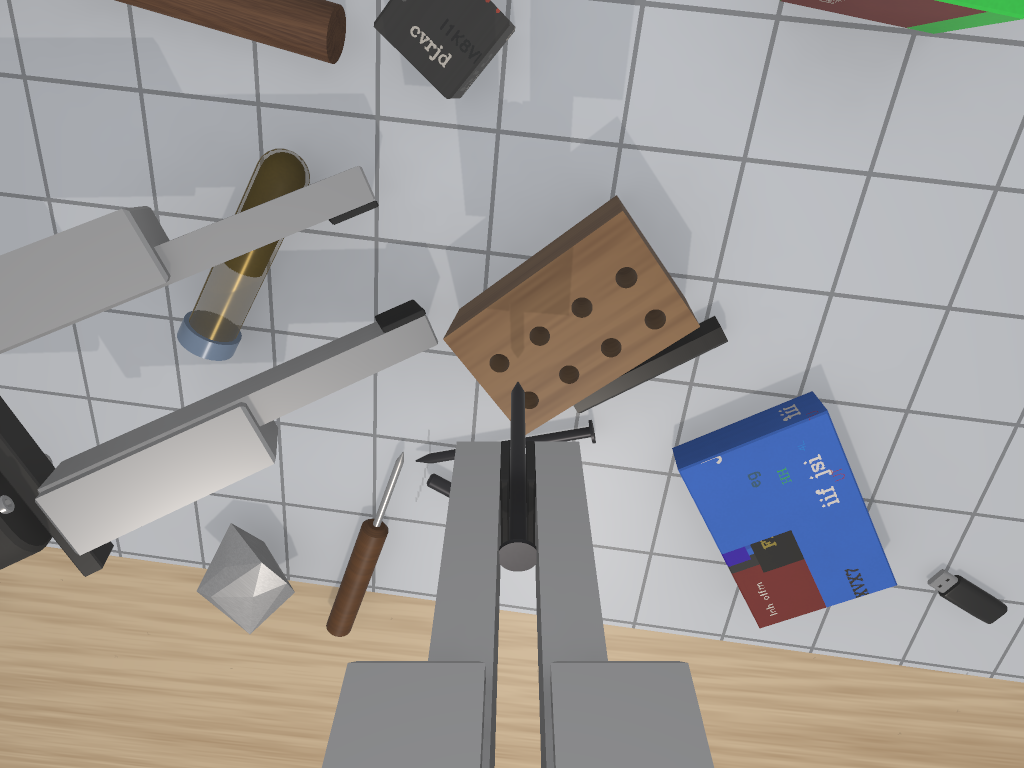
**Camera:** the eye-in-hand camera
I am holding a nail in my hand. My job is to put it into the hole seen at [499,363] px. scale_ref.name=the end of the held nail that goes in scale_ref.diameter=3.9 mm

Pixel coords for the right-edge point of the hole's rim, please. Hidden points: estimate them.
(509, 365)
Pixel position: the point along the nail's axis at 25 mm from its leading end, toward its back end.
(517, 433)
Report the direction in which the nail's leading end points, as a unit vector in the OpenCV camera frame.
[0.00, -0.54, 0.84]
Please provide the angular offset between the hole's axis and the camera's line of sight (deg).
23.3
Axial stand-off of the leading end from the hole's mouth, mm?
7 mm
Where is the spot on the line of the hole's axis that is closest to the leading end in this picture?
(496, 372)
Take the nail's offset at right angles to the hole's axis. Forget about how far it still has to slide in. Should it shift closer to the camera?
Yes
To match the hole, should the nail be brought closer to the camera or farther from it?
Closer
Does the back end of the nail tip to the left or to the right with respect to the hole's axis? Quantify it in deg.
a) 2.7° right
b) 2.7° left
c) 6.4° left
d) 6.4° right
d
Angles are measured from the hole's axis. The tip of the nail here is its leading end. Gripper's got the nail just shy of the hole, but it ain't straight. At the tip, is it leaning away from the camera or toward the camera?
Toward
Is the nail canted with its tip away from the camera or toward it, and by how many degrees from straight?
Tip toward the camera, 6.7°
